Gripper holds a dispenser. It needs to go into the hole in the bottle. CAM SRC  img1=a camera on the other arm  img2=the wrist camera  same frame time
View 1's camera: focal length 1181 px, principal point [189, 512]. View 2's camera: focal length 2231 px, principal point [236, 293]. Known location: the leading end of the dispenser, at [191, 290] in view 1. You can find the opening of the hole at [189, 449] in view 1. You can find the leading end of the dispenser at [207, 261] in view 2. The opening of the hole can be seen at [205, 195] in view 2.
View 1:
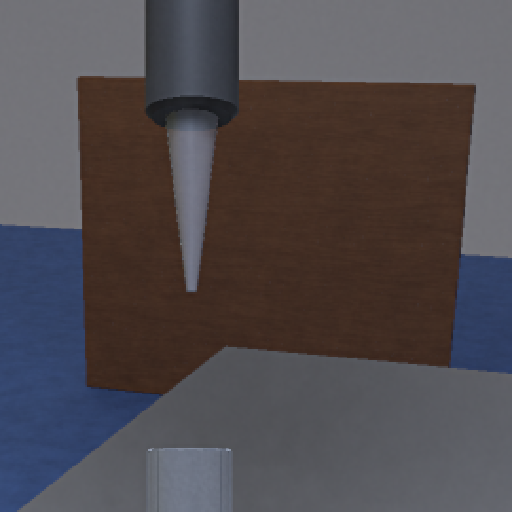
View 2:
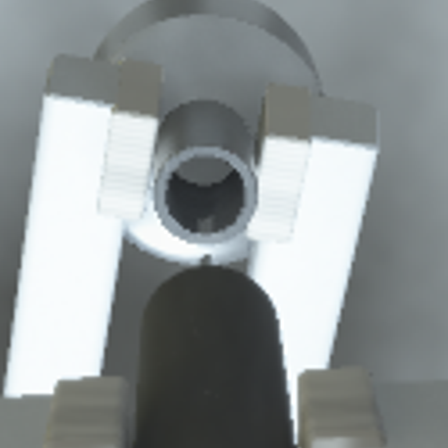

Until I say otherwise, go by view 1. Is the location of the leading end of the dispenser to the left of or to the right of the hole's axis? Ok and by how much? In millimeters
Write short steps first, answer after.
Leading end at [191, 290], hole at [189, 449]
Gap along the axis ≈ 25.9 mm
Pushed straight in, it lands at [191, 448]
Its miss has a component of 2.0 px to the right
Scale that way ≈ 6.07 px/mm
Offset = 2.0 / 6.07 = 0.3 mm
Answer: 0.3 mm right
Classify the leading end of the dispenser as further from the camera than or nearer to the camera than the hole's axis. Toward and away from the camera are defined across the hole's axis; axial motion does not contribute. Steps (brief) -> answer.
View 1: leading end at [191, 290], hole at [189, 449]
View 2: leading end at [207, 261], hole at [205, 195]
Let g be the gap along the axis, d the offset away from view 1's camera, and s the offset to the right in view 1
s ≈ 0.3 mm
In view 1 it looks 25.9 mm out along the axis: 1.0 g - 0.05 d = 25.9
In view 2 it looks 8.0 mm out along the axis: 0.24 g - 0.95 d + 0.19 s = 8.0
Solving: g = 25.8 mm, d = -1.8 mm
Answer: Nearer
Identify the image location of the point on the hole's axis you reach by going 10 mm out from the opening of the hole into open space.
[189, 388]
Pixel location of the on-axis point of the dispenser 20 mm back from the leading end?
[191, 168]
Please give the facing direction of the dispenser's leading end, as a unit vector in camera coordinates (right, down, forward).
[0.00, 1.00, 0.00]
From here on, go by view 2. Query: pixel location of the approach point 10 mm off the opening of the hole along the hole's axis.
[206, 213]
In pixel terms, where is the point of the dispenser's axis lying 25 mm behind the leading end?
[209, 321]
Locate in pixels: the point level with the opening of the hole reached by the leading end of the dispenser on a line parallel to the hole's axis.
[205, 208]
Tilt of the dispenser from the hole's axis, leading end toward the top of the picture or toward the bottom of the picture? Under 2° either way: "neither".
neither
